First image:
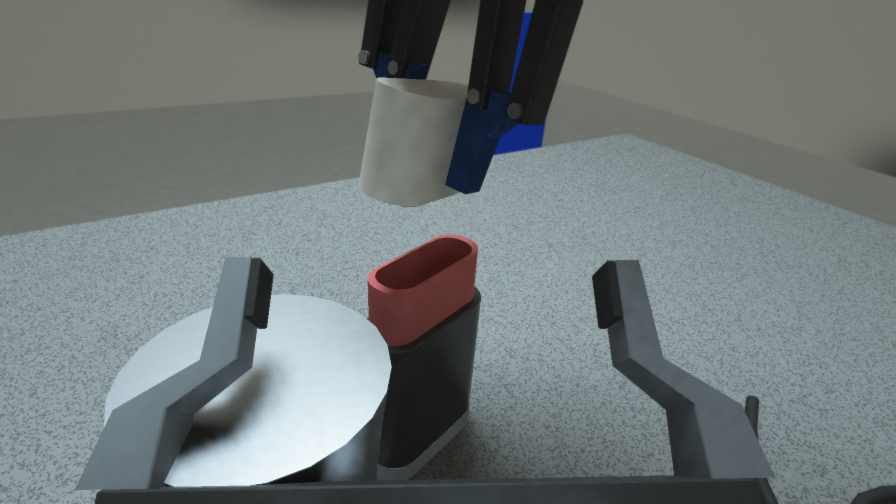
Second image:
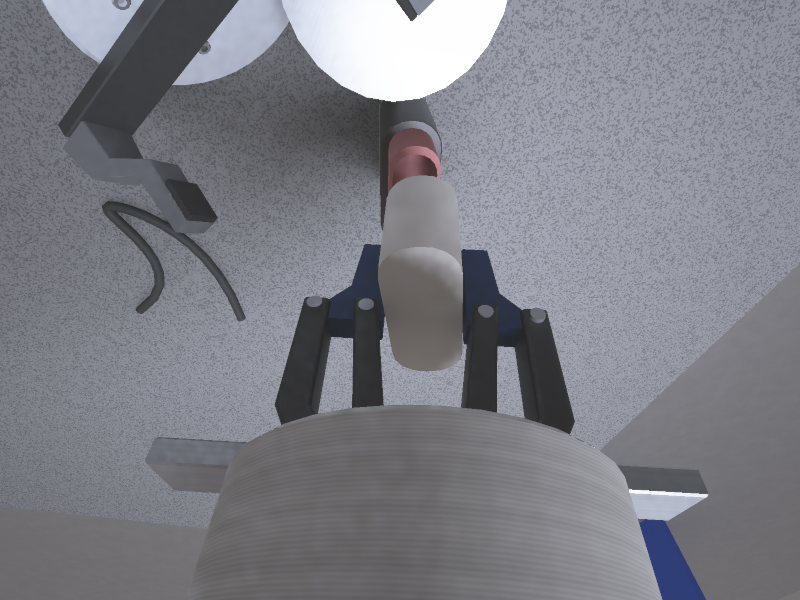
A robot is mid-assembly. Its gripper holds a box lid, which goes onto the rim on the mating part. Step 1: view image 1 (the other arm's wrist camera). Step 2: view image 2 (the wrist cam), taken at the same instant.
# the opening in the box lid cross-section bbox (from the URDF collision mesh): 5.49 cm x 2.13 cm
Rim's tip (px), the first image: [426, 261]
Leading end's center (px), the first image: [422, 185]
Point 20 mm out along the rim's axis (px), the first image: [428, 215]
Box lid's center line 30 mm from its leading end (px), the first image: [441, 102]
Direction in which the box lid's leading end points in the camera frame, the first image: [-0.23, 0.88, 0.42]
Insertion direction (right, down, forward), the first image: [-0.06, 0.87, 0.50]
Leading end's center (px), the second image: [424, 245]
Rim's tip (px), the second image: [413, 210]
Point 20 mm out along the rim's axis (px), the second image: [416, 234]
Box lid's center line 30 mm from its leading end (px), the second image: [424, 308]
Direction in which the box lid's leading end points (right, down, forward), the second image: [0.05, -0.73, 0.68]
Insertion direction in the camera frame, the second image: [-0.04, -0.61, 0.79]
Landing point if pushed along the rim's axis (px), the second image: [418, 207]
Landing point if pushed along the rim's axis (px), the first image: [419, 261]
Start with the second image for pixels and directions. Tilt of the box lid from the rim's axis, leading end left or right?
Right
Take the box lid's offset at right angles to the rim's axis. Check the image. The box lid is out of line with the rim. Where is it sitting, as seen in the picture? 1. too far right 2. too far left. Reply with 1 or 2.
1
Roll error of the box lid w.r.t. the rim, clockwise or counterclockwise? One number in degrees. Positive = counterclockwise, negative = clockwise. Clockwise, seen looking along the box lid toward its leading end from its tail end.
7
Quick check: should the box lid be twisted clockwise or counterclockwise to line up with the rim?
clockwise
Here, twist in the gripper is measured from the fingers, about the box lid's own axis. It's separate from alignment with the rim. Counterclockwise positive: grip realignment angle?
-7°
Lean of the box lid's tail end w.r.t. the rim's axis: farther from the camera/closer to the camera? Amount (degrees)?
Farther, 9 degrees
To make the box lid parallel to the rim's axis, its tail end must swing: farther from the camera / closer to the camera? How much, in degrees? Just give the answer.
Closer, 9 degrees
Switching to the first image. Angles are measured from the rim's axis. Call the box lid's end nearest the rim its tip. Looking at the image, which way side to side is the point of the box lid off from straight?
Left
